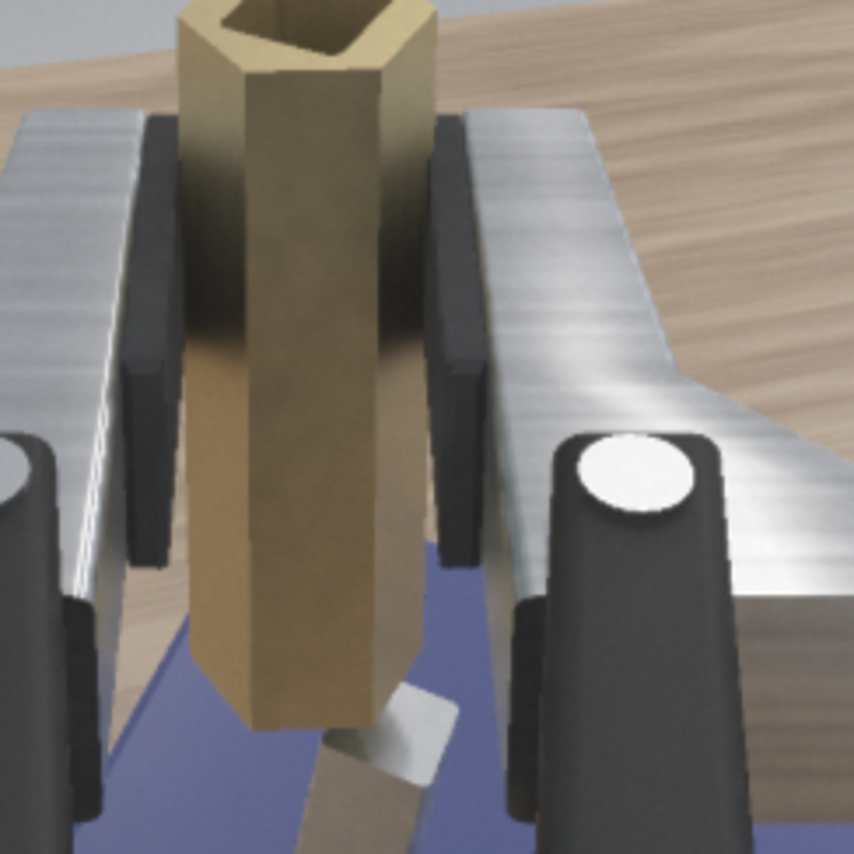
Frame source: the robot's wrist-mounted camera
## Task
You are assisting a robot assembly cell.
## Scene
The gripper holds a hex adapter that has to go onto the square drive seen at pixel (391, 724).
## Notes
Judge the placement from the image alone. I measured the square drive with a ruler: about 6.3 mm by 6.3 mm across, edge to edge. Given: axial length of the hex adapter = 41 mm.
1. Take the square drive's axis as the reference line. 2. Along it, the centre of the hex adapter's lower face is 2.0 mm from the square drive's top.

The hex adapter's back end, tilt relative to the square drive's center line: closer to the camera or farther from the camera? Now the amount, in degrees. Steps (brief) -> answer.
If it were straight, the hex adapter would be seen about 45° from end-on
It's seen about 47° from end-on
Its back end leans 47 - 45 = 2° farther from the camera, so its lower end points closer to the camera
So: 2° farther
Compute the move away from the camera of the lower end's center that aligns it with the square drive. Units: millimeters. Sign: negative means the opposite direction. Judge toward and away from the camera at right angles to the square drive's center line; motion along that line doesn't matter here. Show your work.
Lower end at (306, 656), square drive at (391, 724)
Gap along the axis ≈ 2.0 mm
Pushed straight on, it lands at (300, 683)
Its miss has a component of 14.6 px farther from the camera
Scale that way ≈ 13.95 px/mm
Offset = 14.6 / 13.95 = 1.0 mm
So: -1.0
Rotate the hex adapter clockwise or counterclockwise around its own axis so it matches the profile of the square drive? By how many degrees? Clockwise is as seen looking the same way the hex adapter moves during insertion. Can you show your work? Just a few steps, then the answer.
Across its lower end, its midline runs from (218, 623) to (398, 691)
Matched to the square drive, that would run from (212, 632) to (403, 681)
So it's rolled about 8° clockwise
So: 8° counterclockwise
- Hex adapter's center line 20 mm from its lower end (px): (307, 358)
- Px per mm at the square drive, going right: 18.2
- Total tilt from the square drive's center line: 10°
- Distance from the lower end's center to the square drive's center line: 5.5 mm
